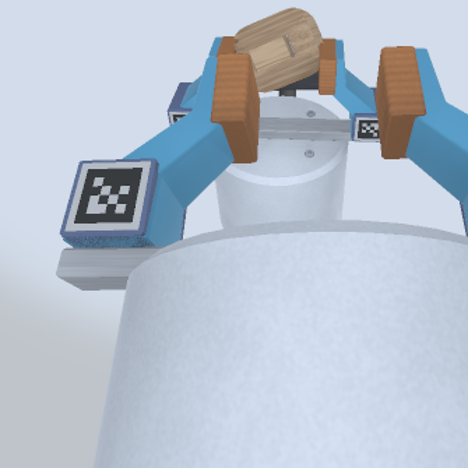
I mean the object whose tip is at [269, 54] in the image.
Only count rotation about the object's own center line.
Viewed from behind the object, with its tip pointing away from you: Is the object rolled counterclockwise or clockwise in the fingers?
clockwise
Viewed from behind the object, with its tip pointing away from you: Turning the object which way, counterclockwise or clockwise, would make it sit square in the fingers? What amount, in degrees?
counterclockwise, 24 degrees
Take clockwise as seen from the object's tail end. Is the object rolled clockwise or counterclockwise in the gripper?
clockwise
